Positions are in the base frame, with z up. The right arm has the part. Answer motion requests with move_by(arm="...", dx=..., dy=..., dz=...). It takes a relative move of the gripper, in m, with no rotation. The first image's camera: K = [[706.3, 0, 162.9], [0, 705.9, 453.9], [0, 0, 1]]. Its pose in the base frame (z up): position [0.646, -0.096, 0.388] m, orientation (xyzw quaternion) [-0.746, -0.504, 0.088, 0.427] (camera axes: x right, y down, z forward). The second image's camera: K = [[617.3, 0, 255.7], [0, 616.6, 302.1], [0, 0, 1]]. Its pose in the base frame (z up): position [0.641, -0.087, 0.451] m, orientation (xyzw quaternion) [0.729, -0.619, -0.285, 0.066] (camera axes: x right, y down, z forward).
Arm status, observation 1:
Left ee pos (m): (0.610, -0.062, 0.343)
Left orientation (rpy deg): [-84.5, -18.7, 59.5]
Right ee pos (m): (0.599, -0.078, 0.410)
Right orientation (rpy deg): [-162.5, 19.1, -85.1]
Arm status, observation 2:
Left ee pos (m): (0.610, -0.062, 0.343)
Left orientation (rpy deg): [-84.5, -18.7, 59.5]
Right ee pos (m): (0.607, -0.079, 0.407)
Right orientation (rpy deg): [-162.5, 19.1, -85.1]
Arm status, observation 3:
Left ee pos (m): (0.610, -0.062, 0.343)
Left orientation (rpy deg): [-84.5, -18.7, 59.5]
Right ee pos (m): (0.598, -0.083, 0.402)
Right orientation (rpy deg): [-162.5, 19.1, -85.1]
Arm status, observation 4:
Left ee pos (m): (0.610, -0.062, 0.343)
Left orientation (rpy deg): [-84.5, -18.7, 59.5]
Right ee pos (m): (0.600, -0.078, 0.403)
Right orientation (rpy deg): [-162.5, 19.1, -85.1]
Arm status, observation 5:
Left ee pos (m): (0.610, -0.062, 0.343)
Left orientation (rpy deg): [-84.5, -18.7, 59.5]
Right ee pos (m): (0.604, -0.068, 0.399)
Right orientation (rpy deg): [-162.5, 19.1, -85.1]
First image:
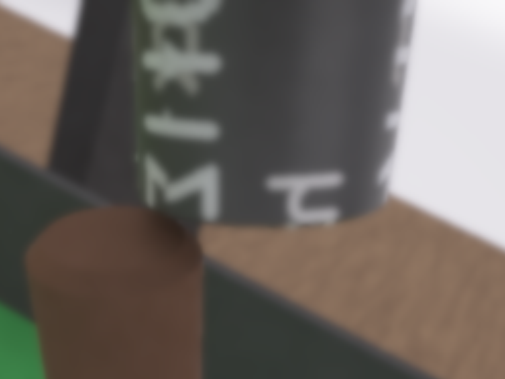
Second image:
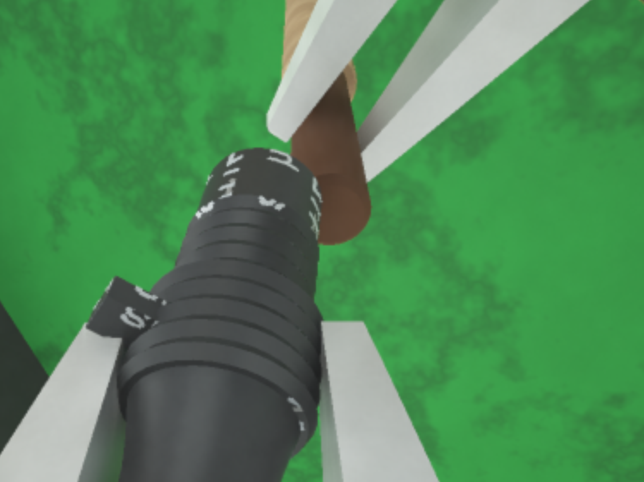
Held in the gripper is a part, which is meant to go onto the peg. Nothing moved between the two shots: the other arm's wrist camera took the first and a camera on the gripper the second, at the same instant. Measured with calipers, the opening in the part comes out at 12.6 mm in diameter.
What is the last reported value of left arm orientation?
[-84.5, -18.7, 59.5]
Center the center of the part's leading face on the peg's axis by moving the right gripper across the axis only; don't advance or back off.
move_by(arm="right", dx=-0.002, dy=-0.009, dz=-0.003)
